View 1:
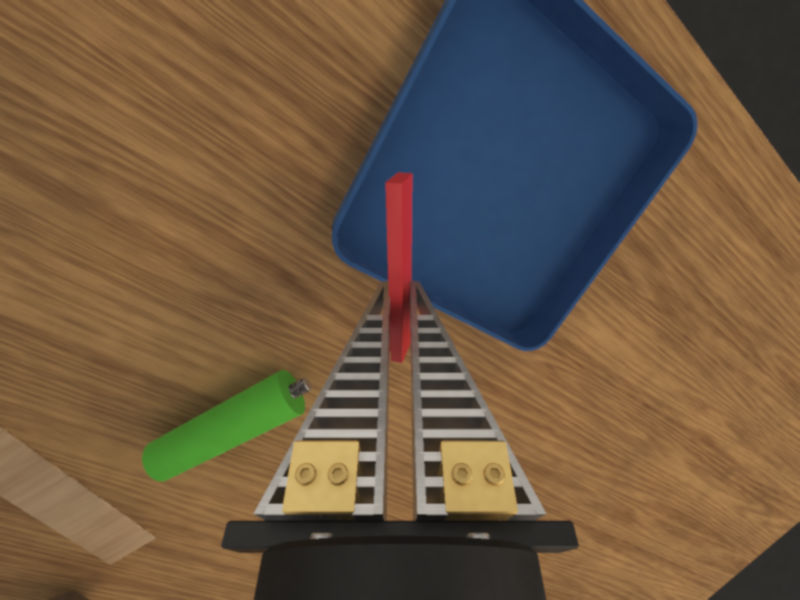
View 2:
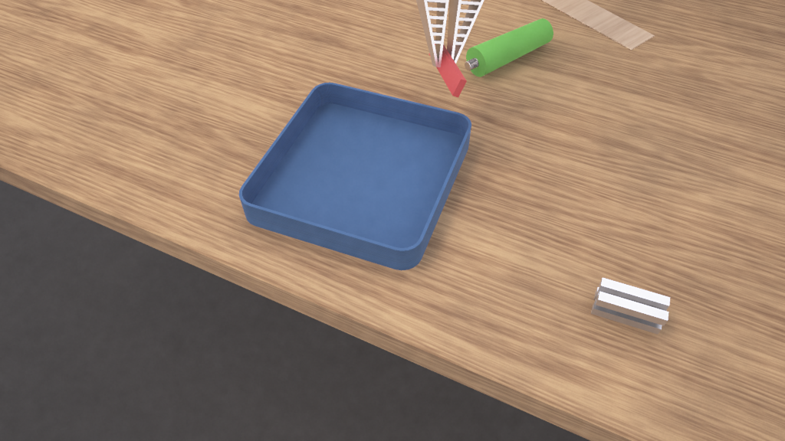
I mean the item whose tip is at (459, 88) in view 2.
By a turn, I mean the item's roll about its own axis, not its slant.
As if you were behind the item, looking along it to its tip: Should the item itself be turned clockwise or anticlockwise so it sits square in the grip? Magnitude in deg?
Clockwise, 16°
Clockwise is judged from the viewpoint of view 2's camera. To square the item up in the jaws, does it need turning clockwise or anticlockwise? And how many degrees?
Anticlockwise, 16°
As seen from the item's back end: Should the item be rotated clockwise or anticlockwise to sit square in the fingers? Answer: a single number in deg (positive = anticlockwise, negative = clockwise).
-16
